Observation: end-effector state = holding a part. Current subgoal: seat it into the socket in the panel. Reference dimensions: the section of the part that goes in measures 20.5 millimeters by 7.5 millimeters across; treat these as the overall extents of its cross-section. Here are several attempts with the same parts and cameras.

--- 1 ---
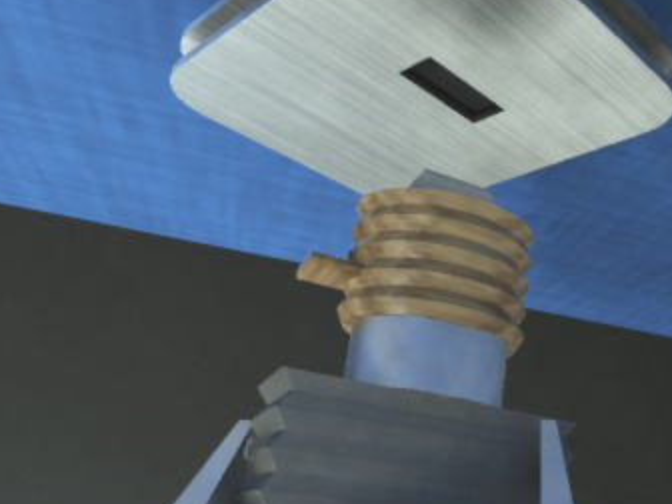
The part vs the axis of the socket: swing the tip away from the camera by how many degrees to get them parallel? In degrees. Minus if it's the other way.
0
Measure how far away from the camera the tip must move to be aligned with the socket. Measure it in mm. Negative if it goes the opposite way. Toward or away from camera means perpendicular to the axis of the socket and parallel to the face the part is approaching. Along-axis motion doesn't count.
1.6
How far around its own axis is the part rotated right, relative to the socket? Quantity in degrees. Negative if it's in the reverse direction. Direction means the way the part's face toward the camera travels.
-20
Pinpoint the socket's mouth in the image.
(453, 92)

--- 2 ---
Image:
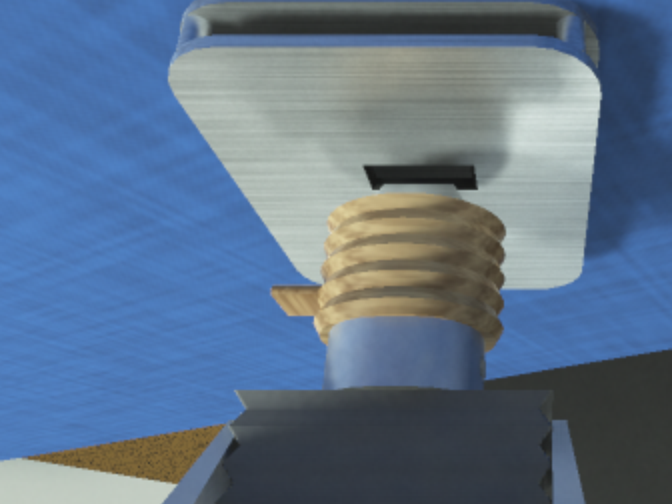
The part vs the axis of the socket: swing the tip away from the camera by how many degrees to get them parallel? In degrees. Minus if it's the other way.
0
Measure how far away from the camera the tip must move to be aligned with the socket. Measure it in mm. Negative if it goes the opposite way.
0.0
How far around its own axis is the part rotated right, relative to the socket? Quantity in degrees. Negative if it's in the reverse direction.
0
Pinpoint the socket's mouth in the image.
(421, 177)

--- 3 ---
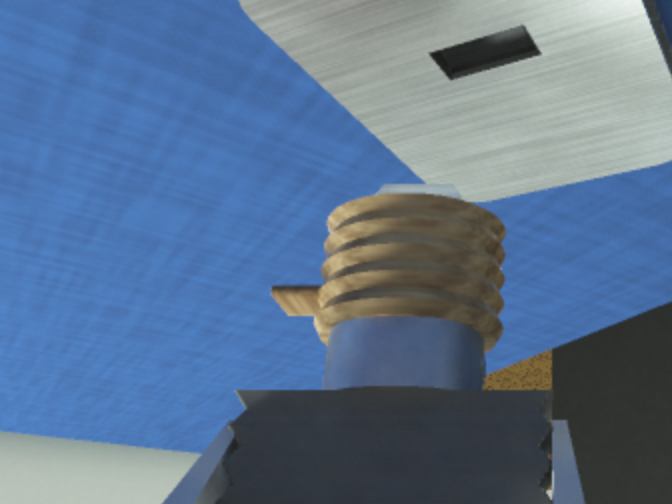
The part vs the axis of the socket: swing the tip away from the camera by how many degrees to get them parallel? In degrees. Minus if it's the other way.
-1
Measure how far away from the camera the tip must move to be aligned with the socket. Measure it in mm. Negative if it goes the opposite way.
-7.6
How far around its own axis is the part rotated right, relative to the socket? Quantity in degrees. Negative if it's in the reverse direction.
22
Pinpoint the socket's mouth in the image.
(485, 53)

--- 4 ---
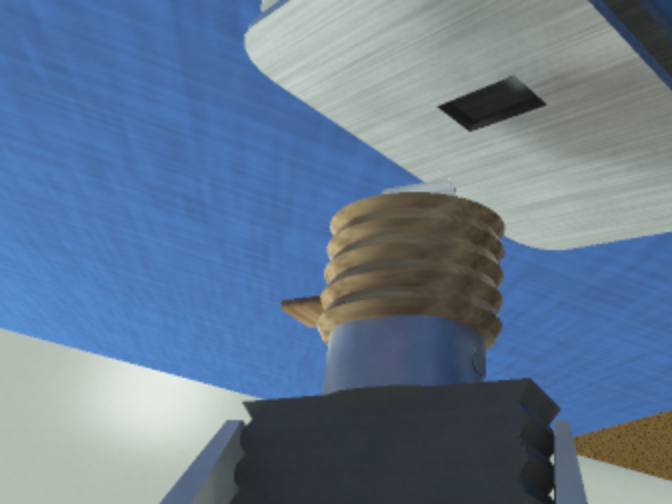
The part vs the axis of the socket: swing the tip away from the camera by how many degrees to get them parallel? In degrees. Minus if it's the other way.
-5
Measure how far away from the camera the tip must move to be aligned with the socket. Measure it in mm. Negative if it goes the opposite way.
-13.4
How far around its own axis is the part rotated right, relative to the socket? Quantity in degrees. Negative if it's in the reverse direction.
25
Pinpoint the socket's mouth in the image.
(490, 105)

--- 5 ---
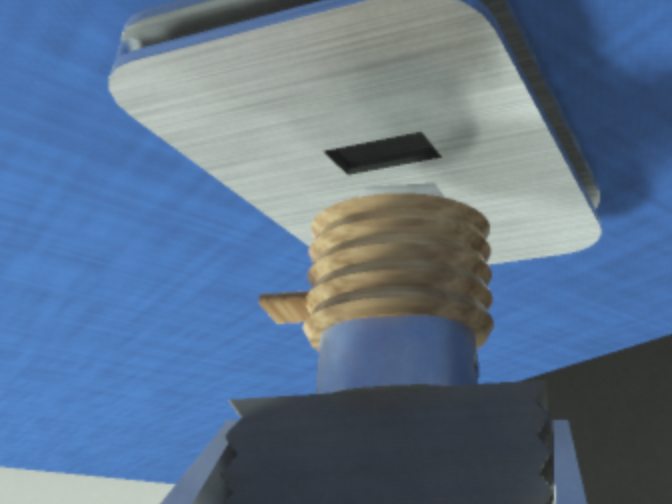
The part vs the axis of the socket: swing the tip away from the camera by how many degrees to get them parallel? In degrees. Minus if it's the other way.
-2
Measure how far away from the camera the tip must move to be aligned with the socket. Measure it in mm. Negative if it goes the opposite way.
-1.1
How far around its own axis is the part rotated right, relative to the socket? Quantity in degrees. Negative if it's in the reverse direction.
18
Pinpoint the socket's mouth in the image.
(382, 154)

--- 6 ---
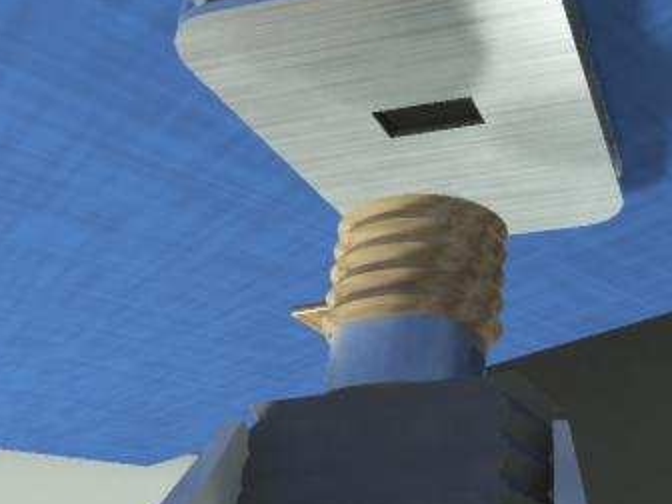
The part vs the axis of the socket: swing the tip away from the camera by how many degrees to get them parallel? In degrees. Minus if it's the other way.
-3
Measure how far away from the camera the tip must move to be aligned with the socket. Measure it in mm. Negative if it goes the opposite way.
-1.9
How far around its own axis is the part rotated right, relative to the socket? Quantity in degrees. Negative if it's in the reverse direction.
-9
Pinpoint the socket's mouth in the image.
(429, 118)

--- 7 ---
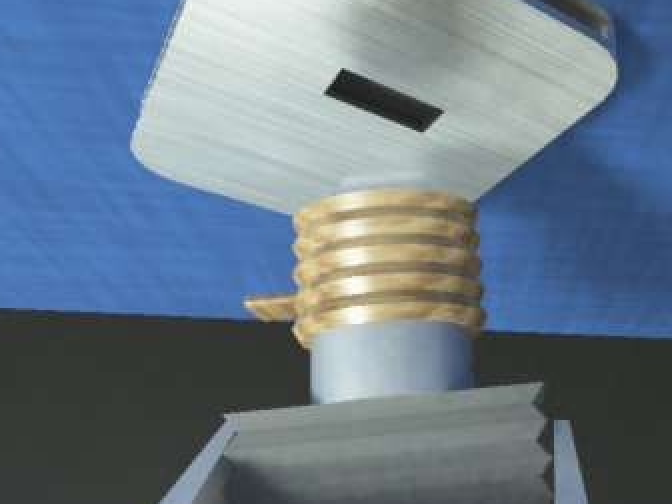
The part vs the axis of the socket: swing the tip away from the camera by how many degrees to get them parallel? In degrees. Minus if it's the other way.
6
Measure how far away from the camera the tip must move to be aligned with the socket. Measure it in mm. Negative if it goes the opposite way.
-1.6
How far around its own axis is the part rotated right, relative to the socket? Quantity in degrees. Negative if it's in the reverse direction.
-36
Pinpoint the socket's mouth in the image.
(385, 102)

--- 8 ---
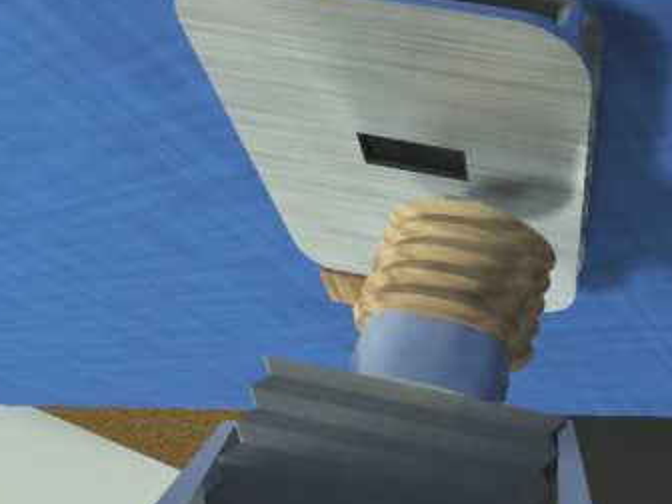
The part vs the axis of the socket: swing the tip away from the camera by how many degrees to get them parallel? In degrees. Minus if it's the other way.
0
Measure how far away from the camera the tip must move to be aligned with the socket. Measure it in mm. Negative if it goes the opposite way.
-4.8
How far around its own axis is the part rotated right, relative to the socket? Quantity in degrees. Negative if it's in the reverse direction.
0
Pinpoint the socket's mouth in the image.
(413, 157)
